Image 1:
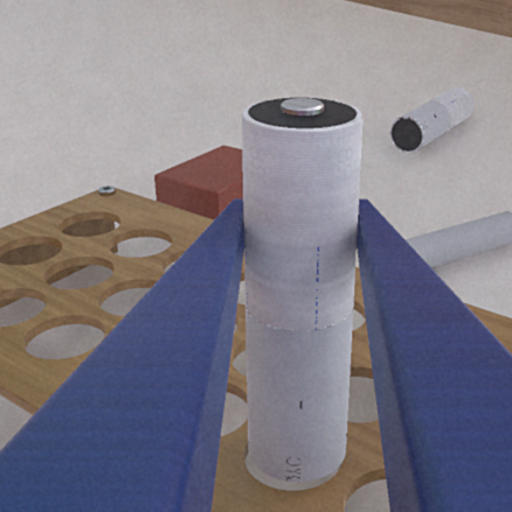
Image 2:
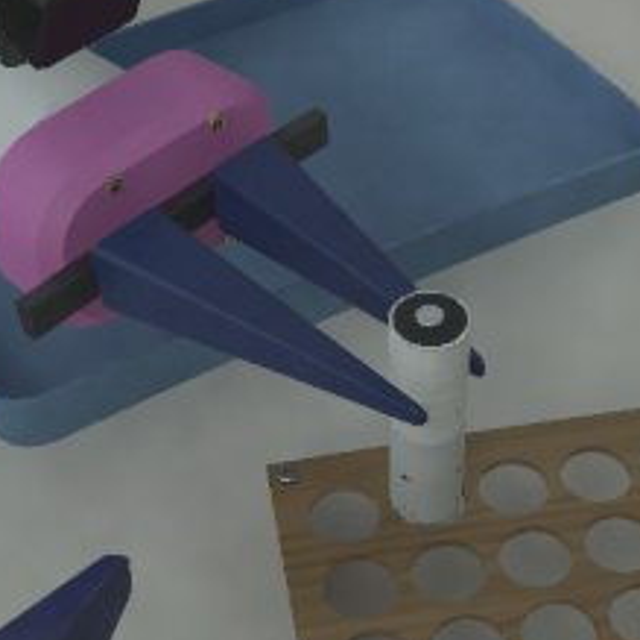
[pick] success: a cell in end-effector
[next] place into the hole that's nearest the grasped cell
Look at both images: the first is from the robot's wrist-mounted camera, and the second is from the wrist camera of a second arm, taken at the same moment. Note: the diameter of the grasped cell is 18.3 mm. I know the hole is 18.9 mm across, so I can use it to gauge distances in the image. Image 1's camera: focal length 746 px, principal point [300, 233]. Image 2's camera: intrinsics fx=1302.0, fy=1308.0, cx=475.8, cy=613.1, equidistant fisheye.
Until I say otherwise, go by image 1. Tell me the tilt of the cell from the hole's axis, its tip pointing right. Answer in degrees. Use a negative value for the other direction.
-1
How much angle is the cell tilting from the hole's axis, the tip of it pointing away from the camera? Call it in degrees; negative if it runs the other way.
-1
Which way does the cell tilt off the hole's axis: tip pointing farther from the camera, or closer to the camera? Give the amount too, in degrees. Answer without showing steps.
1° closer
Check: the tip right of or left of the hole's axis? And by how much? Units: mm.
0.7 mm right
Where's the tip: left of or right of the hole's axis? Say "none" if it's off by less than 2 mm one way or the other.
none
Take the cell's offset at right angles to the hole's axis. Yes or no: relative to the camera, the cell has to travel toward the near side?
No
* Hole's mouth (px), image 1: [293, 453]
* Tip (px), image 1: [297, 448]
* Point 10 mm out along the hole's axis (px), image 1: [293, 411]
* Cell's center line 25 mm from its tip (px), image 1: [298, 335]
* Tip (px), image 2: [425, 495]
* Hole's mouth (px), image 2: [429, 499]
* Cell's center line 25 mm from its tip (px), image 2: [427, 433]
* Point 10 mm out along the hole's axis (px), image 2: [430, 475]
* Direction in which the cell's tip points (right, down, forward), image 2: [-0.04, 0.52, 0.85]
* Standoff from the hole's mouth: 1.9 mm
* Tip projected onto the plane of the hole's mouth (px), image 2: [425, 499]
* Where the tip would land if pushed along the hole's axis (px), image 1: [297, 456]
